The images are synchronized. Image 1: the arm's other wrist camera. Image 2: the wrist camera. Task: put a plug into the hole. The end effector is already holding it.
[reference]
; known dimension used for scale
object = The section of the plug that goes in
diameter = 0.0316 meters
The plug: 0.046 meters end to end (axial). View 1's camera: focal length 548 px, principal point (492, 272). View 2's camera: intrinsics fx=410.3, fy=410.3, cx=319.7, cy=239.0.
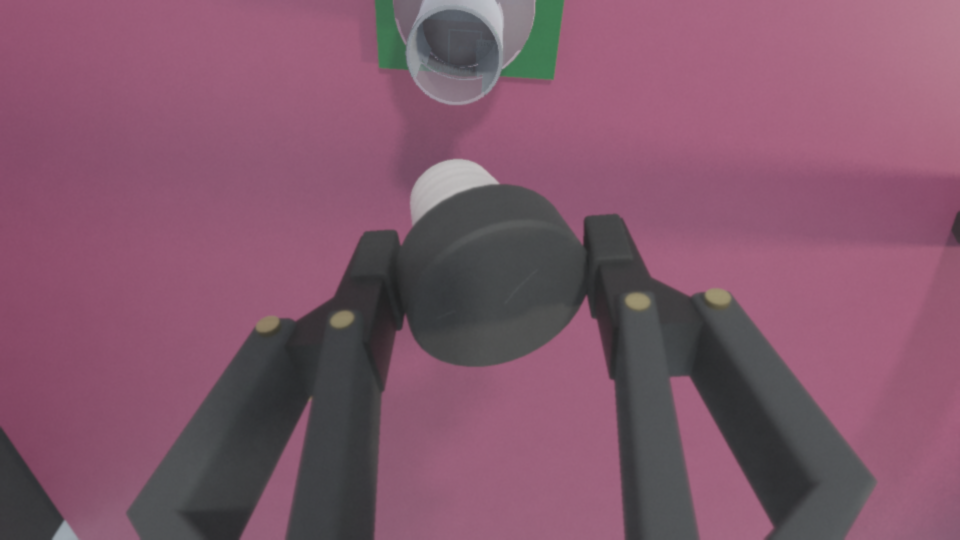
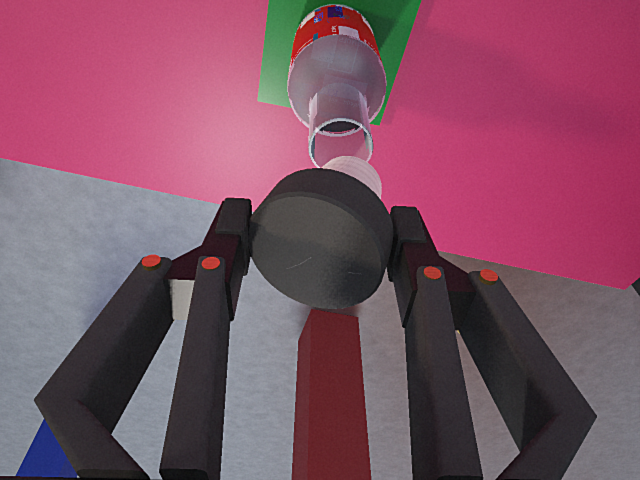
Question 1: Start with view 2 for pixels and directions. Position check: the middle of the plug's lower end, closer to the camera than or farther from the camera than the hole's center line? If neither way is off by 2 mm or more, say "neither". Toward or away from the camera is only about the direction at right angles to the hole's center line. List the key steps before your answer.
View 2: leading end at (349, 185), hole at (340, 148)
View 1: leading end at (452, 198), hole at (454, 57)
Let g be the gap along the axis, d the offset away from view 2's camera, and s the offset to the right in view 2
s ≈ 2.8 mm
In view 2 it looks 14.2 mm out along the axis: 0.5 g + 0.87 d - 0.01 s = 14.2
In view 1 it looks 37.2 mm out along the axis: 0.29 g - 0.84 d + 0.45 s = 37.2
Solving: g = 64.3 mm, d = -20.6 mm
So: closer
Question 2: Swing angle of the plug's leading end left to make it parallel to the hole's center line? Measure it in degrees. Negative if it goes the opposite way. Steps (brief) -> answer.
Leading end at (349, 185)
30 mm back along its center line: (327, 228)
If it were straight, that would be at (354, 237)
The difference has a component of 26.2 px left
At about 3.01 px/mm, that's 26.2 / 3.01 = 8.7 mm
Its back end leans asin(8.7 / 30) = 17° that way, so its leading end points right
So: 17
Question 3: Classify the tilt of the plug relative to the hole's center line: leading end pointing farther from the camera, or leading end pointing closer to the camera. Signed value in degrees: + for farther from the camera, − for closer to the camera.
7
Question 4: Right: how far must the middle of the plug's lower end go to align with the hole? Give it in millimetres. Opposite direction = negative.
-2.8
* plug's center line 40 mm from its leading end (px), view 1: (496, 286)
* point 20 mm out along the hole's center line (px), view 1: (450, 76)
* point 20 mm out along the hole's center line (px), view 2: (342, 169)
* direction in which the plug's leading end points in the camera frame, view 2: [0.30, -0.57, 0.76]
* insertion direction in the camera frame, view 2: [0.00, -0.67, 0.74]
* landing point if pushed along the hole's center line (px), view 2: (343, 112)
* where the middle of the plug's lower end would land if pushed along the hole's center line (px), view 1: (463, 113)
